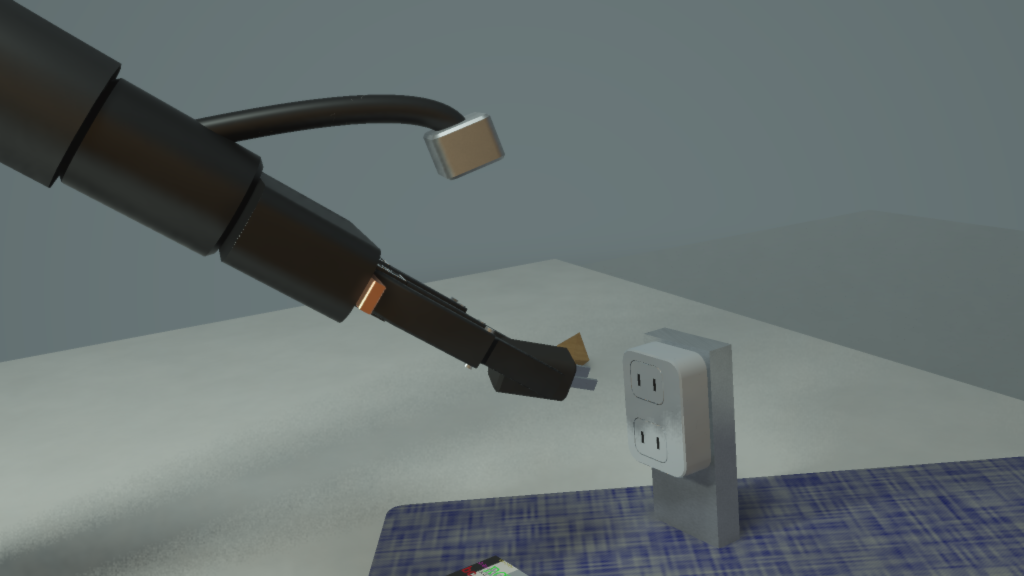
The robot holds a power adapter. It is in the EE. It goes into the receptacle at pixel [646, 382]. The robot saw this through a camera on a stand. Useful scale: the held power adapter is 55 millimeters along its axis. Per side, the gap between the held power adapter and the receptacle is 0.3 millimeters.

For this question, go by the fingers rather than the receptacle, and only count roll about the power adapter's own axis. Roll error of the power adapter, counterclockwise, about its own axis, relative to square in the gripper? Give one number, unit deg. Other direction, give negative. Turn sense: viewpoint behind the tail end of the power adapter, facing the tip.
-16.1
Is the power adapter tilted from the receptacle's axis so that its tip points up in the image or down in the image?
Down
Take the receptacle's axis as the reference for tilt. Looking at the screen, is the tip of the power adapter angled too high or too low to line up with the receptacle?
Too low
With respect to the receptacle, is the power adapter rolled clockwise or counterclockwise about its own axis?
Clockwise
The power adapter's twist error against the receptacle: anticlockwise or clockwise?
The twist error is clockwise.
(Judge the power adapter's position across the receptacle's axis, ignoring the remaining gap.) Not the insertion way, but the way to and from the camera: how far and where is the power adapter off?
6 mm too far from the camera
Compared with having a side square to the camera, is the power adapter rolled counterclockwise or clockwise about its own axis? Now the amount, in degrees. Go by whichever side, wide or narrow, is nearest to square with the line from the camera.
Clockwise, 28.7 deg
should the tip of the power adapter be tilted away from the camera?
yes
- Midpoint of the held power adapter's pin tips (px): x=592, y=378
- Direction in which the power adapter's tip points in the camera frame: [0.93, 0.17, 0.33]
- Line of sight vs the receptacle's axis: 52.5 deg
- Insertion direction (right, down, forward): [0.83, -0.20, 0.53]
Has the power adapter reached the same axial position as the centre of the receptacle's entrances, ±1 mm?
No
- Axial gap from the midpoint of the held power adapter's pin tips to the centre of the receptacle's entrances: 29 mm
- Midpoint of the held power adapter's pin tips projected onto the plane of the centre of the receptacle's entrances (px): x=634, y=365
